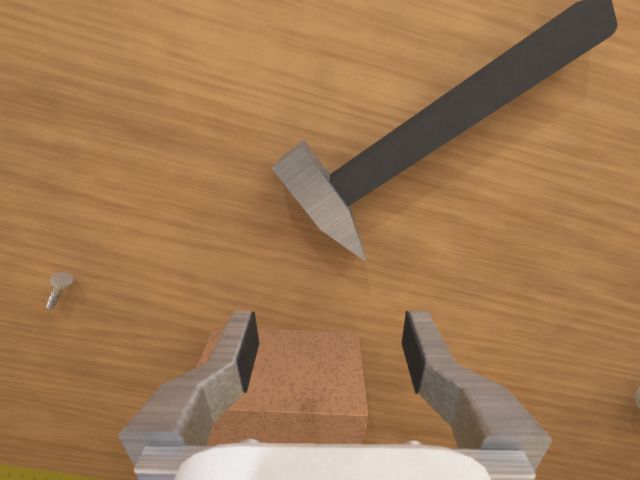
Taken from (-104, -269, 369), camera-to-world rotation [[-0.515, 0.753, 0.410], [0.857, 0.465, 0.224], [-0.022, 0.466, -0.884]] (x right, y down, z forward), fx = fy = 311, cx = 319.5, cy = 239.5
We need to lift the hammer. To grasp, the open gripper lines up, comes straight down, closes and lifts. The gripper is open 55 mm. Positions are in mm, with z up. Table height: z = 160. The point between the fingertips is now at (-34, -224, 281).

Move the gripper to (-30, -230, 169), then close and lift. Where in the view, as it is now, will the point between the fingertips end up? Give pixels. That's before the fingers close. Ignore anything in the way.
(319, 212)

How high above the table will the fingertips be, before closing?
9 mm

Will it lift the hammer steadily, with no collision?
Yes

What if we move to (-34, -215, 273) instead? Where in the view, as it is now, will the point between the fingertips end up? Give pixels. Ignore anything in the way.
(348, 322)

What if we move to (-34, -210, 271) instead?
(359, 324)
